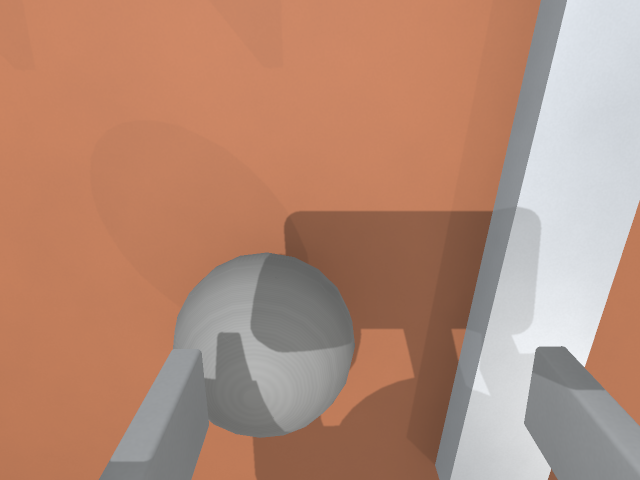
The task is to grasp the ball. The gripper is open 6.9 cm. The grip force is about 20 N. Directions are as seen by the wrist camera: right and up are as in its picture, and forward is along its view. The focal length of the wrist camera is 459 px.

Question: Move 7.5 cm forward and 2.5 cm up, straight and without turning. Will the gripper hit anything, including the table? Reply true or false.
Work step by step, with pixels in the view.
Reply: Path of the gripper's tip: [366, 384] to [346, 256]
Height above the table: 7.6 cm to -0.2 cm
After 2.2 cm, a finger hits the ball at [222, 362].
Answer: true

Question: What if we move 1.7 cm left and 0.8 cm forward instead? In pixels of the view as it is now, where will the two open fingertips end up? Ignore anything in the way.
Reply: [142, 374] and [437, 372]

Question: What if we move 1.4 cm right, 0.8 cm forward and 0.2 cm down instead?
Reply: [276, 384] and [570, 382]

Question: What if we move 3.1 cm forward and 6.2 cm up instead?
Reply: [234, 132] and [476, 130]

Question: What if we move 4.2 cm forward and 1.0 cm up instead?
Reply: [240, 308] and [464, 306]
